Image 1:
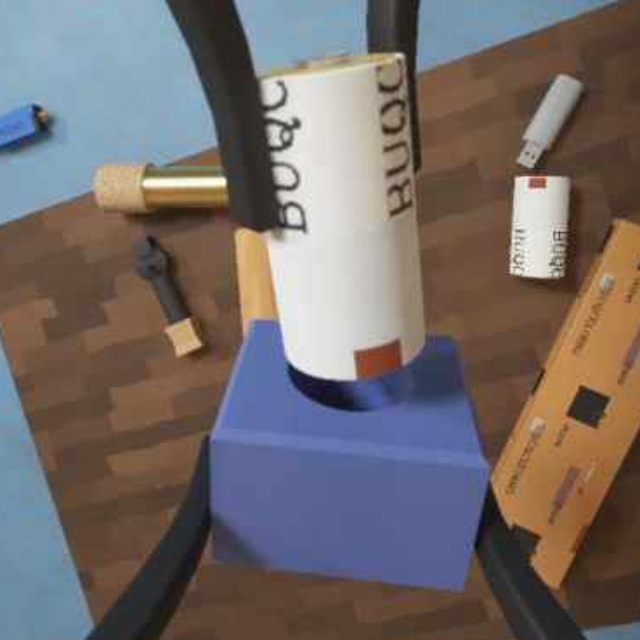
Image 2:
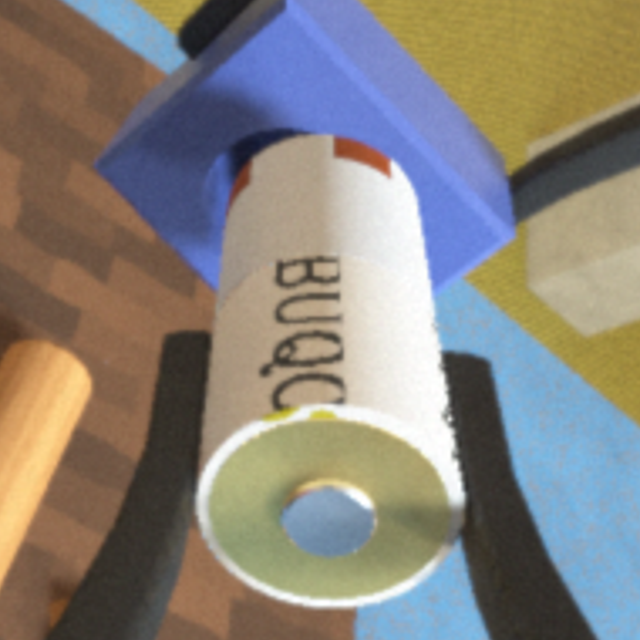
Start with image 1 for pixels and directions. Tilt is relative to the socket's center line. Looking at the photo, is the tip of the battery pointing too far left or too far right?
It's pointing too far right.
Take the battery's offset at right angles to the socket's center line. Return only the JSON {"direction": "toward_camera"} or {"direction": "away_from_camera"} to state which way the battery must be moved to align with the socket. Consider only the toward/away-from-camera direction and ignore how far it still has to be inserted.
{"direction": "away_from_camera"}
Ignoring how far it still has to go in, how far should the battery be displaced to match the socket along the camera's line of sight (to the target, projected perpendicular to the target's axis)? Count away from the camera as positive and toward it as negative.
+8.1 mm
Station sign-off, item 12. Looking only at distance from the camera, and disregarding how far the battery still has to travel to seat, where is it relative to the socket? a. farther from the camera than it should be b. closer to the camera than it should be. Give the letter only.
b
